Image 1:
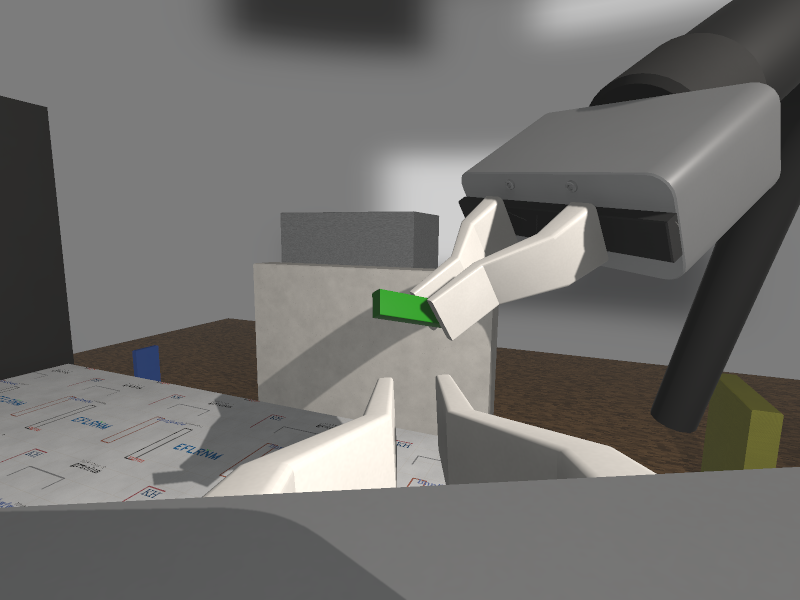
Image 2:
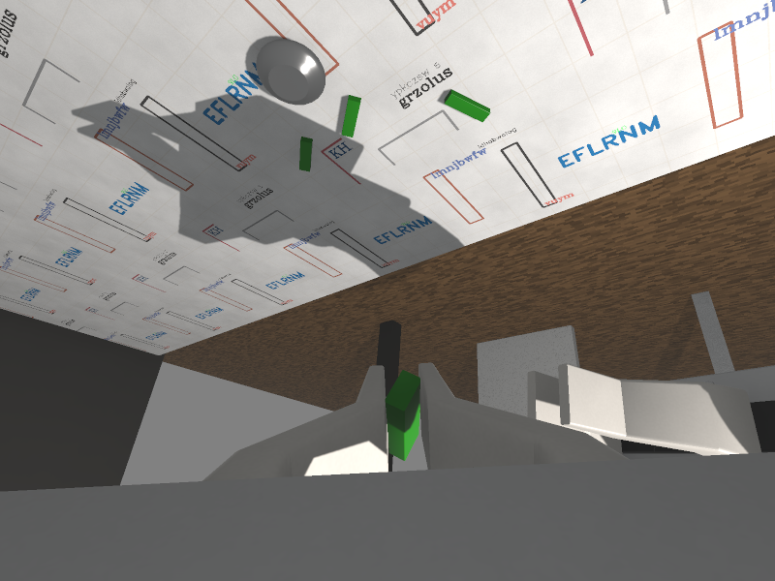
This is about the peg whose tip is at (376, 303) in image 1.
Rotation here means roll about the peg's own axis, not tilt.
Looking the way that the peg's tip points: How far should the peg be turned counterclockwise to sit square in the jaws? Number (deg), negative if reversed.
31
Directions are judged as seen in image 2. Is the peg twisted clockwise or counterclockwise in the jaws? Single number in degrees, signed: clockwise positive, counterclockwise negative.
31
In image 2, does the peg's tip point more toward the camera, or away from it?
away
